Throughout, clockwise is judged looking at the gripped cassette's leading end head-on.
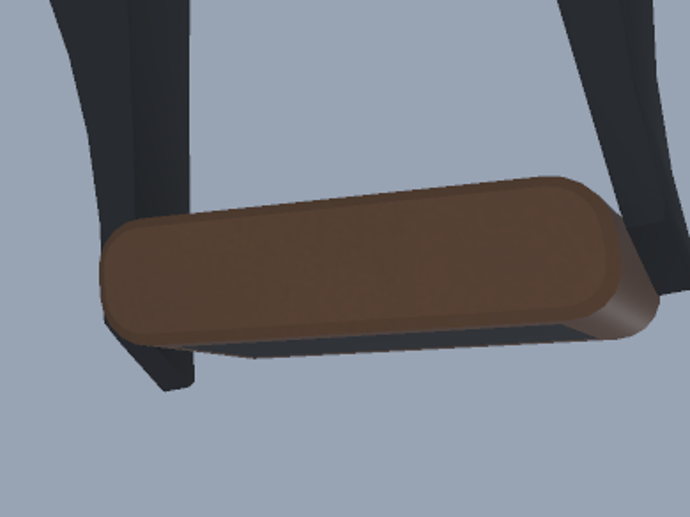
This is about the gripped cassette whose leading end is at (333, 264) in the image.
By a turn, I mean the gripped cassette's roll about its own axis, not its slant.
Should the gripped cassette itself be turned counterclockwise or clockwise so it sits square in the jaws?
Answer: counterclockwise
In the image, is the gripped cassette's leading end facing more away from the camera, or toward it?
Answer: toward
